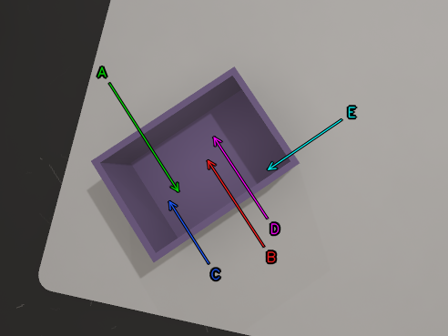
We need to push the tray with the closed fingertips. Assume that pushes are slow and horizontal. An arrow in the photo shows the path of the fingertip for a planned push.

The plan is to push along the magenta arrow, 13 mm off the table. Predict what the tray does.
It slides, and turns counterclockwise by about 25° (seen from above).
